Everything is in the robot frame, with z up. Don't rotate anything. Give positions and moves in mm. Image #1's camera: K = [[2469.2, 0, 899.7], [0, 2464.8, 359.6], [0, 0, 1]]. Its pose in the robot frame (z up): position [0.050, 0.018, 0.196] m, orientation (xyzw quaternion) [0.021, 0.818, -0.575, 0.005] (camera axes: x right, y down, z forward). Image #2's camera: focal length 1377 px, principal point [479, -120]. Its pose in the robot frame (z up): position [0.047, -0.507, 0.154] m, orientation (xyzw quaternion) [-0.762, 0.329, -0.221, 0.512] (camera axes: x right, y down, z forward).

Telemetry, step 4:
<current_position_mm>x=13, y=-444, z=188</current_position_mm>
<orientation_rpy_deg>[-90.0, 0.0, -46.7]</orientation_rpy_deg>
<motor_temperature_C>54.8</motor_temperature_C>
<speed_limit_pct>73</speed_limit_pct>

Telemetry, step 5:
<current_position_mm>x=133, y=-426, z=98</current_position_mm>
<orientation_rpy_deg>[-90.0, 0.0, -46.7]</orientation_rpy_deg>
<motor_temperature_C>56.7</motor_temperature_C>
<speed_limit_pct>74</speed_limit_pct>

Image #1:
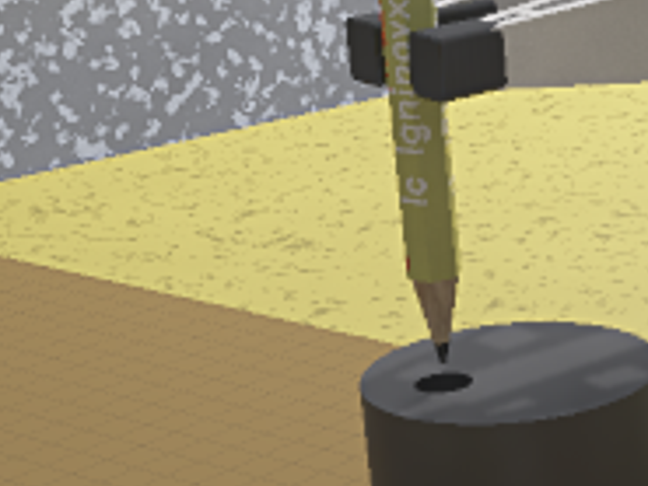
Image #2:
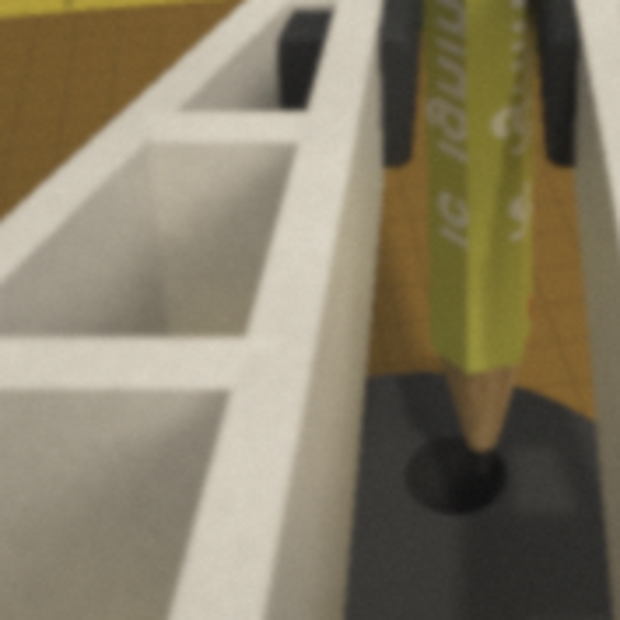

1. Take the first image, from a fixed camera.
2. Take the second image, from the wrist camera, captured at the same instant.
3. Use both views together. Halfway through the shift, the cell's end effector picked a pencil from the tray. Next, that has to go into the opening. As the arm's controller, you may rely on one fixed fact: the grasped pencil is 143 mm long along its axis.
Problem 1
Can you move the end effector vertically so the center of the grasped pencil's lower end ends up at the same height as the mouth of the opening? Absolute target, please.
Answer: x=133, y=-426, z=95
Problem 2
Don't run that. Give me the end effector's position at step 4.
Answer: x=13, y=-444, z=188
